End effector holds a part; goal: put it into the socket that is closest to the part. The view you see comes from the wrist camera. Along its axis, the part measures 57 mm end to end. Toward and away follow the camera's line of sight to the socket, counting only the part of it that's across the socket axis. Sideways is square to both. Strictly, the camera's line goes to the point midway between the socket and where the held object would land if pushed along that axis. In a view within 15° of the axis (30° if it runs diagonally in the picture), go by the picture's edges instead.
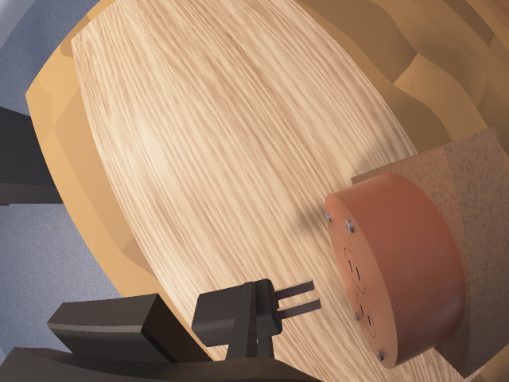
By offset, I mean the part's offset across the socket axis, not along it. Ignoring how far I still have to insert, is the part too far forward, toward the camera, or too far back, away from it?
It's too far forward.
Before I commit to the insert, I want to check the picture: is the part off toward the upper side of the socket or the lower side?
It's off toward the lower side in the picture.
